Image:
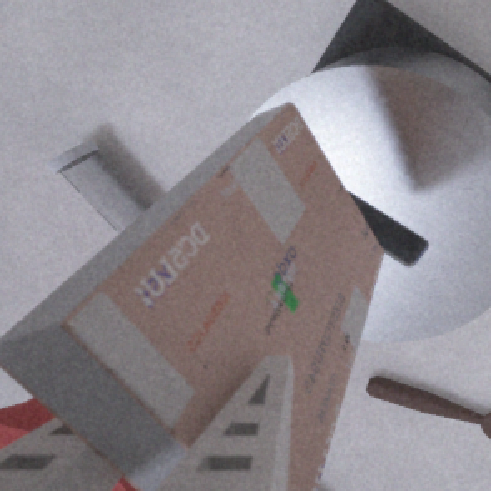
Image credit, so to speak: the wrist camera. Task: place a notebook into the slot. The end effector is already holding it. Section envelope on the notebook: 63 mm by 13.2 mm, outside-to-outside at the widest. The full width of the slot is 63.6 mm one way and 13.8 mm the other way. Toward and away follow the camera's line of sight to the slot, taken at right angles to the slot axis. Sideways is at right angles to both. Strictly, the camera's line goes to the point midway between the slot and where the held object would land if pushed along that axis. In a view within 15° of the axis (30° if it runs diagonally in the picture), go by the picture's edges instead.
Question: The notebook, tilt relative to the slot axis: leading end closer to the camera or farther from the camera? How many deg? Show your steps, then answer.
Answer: If it were straight, the notebook would be seen about 34° from end-on
It's seen about 34° from end-on
Its tail end leans 34 - 34 = 0°
=> 0°
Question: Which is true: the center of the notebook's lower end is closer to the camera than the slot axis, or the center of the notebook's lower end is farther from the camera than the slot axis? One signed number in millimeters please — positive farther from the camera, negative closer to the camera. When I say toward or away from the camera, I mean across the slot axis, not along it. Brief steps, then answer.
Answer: Leading end at (325,190), slot at (353,214)
Gap along the axis ≈ 29.7 mm
Pushed straight in, it lands at (355,156)
Its miss has a component of 48.2 px closer to the camera
Scale that way ≈ 2.27 px/mm
Offset = 48.2 / 2.27 = 21.2 mm
=> -21.2
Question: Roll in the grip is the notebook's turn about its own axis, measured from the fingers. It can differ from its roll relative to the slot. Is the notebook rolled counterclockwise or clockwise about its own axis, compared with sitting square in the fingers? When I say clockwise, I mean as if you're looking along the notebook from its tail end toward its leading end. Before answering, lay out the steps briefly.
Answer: Across its leading end, its midline runs from (273,107) to (369,261)
Square in the fingers, that would run from (308,100) to (339,267)
So it's rolled about 20° counterclockwise
=> counterclockwise
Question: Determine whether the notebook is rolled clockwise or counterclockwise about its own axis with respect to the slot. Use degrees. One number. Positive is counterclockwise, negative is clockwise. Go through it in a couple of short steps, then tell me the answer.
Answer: Across its leading end, its midline runs from (273,107) to (369,261)
Matched to the slot, that would run from (232,141) to (407,234)
So it's rolled about 33° clockwise
=> -33
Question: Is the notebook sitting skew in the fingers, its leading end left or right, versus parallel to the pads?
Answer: left
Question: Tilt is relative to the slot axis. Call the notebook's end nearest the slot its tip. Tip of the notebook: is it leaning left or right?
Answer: Left.
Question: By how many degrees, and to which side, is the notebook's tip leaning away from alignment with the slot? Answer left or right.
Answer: 7 degrees, left
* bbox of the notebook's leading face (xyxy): [253, 100, 386, 267]
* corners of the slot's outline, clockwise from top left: (292,157), (428,243), (410,267), (275,183)
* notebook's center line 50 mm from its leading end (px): (261,300)
